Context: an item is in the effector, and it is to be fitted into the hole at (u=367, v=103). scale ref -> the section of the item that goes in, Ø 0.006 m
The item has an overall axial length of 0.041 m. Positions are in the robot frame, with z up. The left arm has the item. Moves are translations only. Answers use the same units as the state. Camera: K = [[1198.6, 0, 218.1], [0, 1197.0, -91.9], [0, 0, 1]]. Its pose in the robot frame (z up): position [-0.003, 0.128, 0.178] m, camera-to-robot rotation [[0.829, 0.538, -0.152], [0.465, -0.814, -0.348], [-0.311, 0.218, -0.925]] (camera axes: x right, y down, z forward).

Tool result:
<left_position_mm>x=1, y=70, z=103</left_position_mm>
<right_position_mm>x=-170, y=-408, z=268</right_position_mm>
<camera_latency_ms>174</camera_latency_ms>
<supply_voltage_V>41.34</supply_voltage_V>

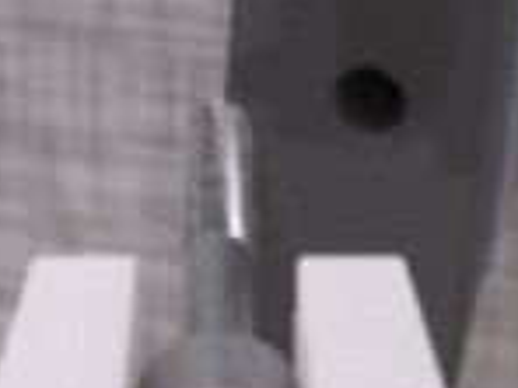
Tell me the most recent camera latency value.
174 ms

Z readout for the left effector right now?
103
